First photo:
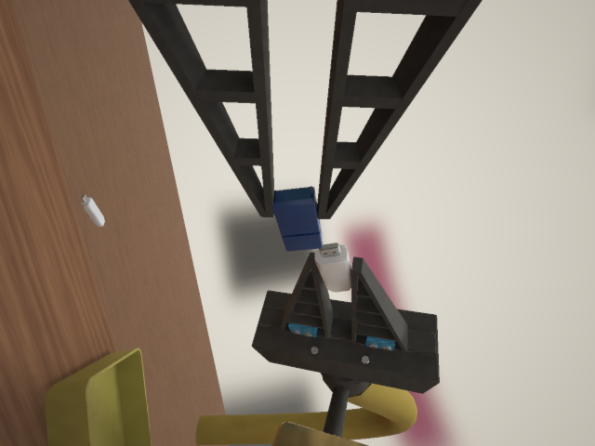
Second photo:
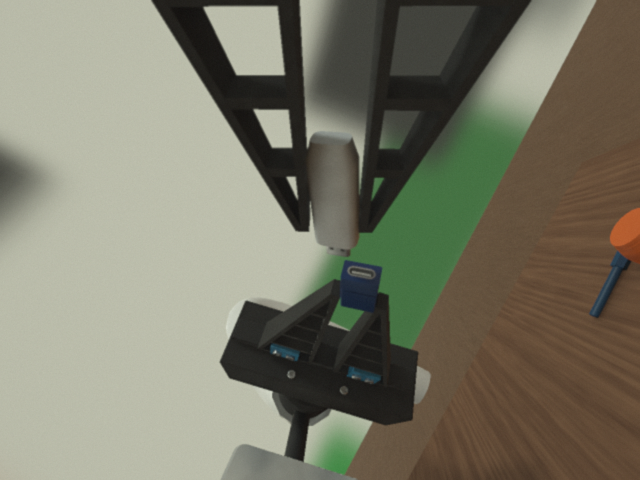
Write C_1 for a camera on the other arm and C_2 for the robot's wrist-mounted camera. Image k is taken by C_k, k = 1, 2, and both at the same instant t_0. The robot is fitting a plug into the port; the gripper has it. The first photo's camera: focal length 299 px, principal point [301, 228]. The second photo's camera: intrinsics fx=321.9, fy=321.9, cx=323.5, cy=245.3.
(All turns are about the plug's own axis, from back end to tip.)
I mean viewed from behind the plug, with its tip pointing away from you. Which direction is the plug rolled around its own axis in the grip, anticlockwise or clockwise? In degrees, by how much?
14° clockwise
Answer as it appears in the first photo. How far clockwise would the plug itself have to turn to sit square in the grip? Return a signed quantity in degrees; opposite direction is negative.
14
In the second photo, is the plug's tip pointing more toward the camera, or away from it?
Away
